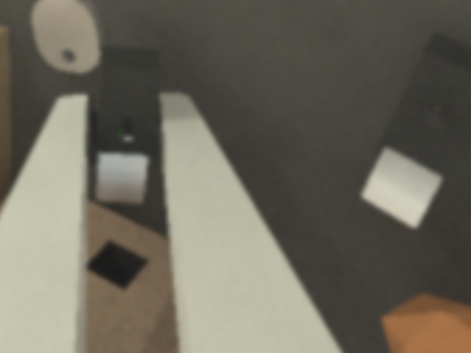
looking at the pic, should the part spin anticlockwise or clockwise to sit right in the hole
clockwise

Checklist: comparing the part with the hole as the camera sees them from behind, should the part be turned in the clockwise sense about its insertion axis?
Yes

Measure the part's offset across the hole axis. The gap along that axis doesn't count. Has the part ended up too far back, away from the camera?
No
